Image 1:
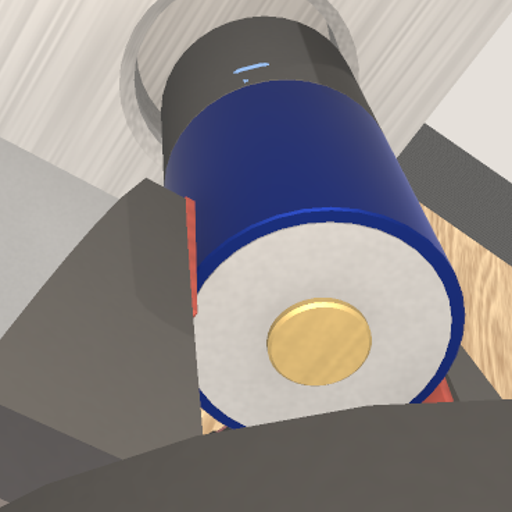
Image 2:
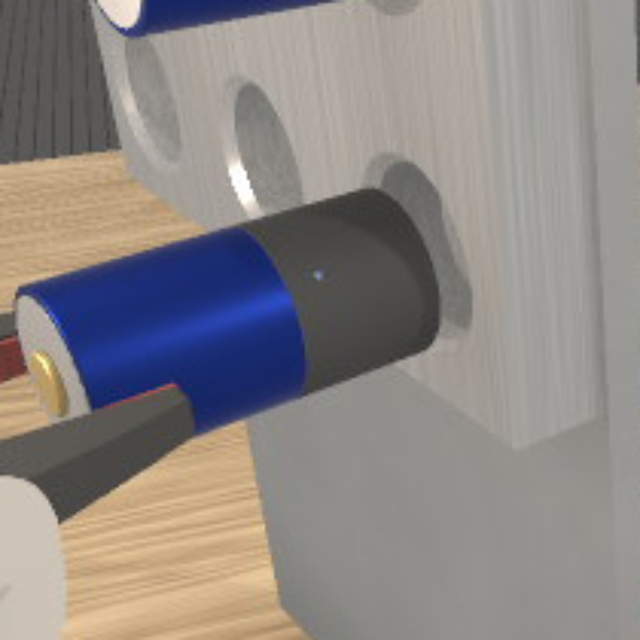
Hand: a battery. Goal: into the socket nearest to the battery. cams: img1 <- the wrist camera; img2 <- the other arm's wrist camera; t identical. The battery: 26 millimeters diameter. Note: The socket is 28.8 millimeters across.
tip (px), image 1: (258, 109)
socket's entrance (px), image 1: (238, 86)
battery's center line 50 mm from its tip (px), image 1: (317, 338)
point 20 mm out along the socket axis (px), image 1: (249, 148)
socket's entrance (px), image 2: (413, 255)
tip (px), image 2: (394, 270)
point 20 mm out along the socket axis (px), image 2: (293, 293)
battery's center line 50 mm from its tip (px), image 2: (54, 382)
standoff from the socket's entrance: 4.9 mm
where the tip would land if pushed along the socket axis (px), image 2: (423, 261)
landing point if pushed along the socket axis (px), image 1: (255, 95)
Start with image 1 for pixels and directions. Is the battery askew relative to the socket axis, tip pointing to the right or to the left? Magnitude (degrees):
left, 1°
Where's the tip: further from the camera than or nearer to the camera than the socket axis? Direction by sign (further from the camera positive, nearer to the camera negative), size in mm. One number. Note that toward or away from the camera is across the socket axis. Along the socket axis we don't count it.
1.9
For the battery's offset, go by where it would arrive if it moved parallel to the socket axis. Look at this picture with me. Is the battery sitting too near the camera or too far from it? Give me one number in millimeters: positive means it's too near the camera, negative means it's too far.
-1.9 mm
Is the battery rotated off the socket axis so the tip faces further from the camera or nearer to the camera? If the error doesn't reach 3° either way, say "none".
none
